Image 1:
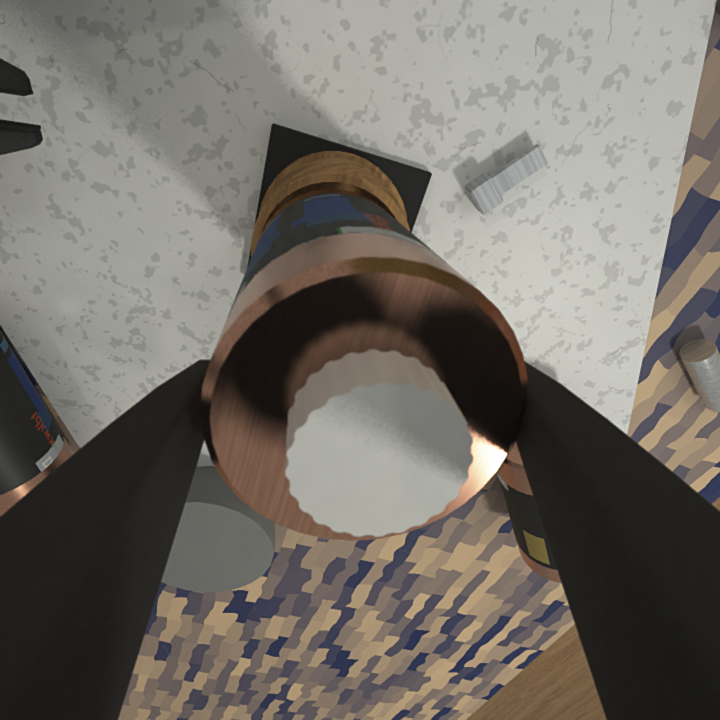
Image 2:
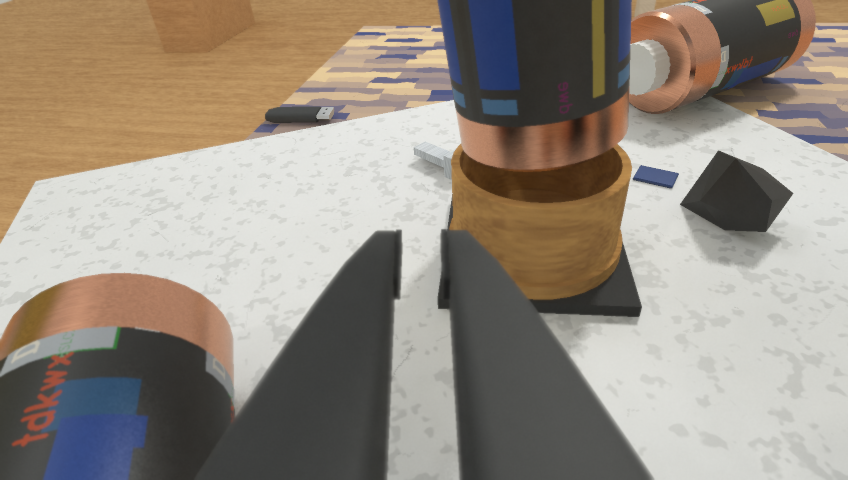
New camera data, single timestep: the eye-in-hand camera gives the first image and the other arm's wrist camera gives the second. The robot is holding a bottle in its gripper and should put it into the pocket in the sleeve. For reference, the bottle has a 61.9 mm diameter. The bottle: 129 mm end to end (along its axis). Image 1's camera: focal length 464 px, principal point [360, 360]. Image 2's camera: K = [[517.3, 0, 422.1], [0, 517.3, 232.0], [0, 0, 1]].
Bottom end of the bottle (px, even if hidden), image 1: [332, 267]
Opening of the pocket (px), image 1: [332, 258]
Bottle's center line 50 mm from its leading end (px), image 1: [341, 307]
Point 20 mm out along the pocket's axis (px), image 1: [332, 275]
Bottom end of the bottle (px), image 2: [541, 135]
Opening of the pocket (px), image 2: [538, 158]
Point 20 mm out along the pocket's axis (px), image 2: [542, 111]
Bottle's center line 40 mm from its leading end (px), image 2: [533, 28]
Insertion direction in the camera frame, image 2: [0.07, 0.80, 0.60]
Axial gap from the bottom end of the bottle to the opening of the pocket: 10.3 mm
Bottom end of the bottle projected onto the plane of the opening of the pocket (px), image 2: [539, 158]
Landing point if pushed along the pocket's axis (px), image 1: [332, 259]

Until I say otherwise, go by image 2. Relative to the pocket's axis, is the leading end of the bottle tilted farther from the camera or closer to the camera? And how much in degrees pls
Closer, 2°

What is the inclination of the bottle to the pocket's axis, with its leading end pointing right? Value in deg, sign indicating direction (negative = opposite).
8
